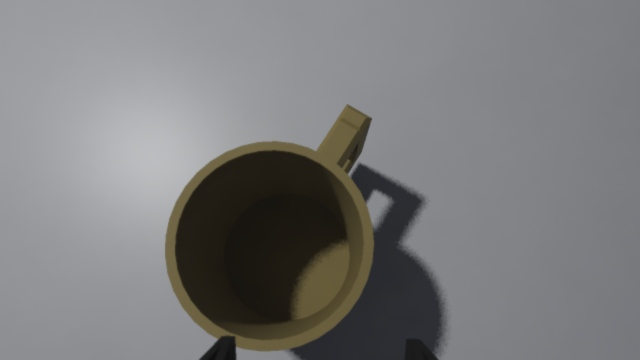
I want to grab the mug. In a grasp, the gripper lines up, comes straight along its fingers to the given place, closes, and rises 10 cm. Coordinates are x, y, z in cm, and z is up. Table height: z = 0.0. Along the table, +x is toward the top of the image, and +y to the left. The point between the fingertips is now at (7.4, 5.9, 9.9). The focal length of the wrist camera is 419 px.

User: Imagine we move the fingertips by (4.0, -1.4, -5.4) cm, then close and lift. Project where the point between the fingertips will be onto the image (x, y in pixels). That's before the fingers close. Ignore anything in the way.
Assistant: (352, 231)

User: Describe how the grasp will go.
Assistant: It's held firmly, and lifts cleanly.
